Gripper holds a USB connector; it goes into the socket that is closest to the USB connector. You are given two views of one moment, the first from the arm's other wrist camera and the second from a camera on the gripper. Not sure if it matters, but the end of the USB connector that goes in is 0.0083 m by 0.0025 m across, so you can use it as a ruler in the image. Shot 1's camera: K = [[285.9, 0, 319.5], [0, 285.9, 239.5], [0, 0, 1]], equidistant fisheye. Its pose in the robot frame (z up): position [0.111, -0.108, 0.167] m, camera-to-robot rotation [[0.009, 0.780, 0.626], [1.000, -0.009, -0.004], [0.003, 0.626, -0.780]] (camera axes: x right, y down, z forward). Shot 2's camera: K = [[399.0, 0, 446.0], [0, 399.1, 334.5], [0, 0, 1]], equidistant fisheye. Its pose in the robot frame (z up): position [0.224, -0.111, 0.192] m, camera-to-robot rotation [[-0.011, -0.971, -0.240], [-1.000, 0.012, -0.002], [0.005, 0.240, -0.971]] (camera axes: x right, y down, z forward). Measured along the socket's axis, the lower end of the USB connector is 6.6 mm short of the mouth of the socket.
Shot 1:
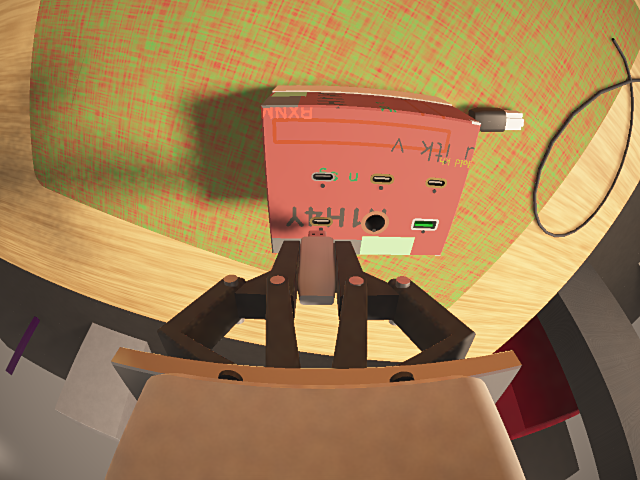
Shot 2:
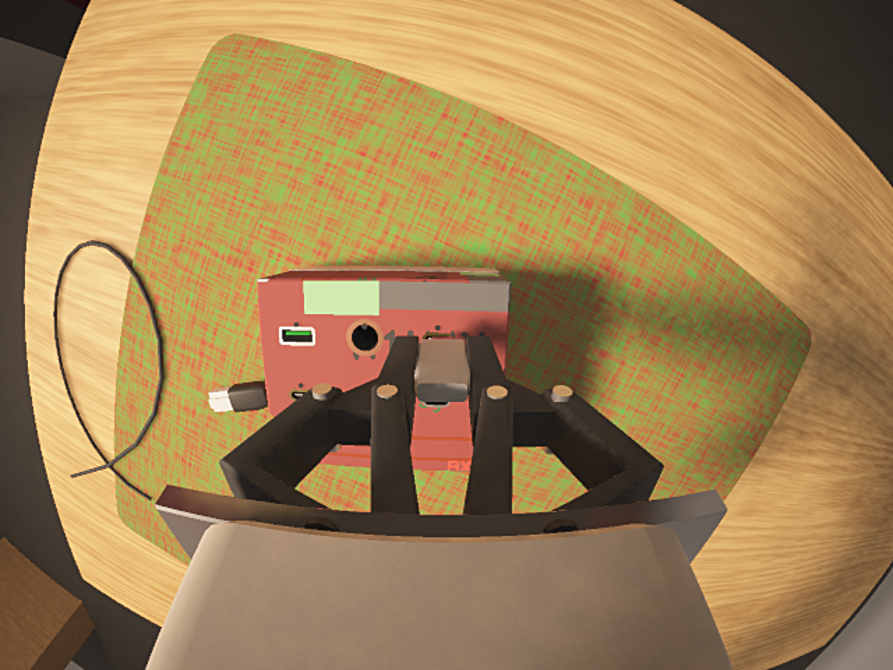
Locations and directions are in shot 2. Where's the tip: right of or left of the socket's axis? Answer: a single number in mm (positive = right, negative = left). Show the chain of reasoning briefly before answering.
Tip at x=442, y=340, socket at x=437, y=339
Gap along the axis ≈ 6.6 mm
Pushed straight in, it lands at x=442, y=335
Its miss has a component of 5.2 px right
Scale that way ≈ 2.84 px/mm
Offset = 5.2 / 2.84 = 1.8 mm
Final answer: 1.8

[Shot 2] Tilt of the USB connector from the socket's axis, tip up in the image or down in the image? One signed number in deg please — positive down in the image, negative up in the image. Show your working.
Tip at x=442, y=340
30 mm back along its center line: x=442, y=374
If it were straight, that would be at x=442, y=369
The difference has a component of 5.1 px down in the image
At about 3.58 px/mm, that's 5.1 / 3.58 = 1.4 mm
Its tail end leans asin(1.4 / 30) = 3° that way, so its tip points up in the image
Final answer: -3

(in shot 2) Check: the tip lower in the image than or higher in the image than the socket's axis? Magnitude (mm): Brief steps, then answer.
Tip at x=442, y=340, socket at x=437, y=339
Gap along the axis ≈ 6.6 mm
Pushed straight in, it lands at x=442, y=335
Its miss has a component of 3.9 px up in the image
Scale that way ≈ 2.76 px/mm
Offset = 3.9 / 2.76 = 1.4 mm
Final answer: 1.4 mm higher
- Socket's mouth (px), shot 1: x=321, y=221
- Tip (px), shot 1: x=317, y=232
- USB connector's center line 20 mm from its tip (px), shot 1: x=317, y=260
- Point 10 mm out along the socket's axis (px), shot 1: x=321, y=234
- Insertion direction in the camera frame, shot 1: [0.00, -0.63, 0.78]
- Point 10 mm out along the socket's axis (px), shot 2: x=437, y=347
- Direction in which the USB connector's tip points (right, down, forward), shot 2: [-0.01, -0.29, 0.96]
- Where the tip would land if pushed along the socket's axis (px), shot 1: x=317, y=224
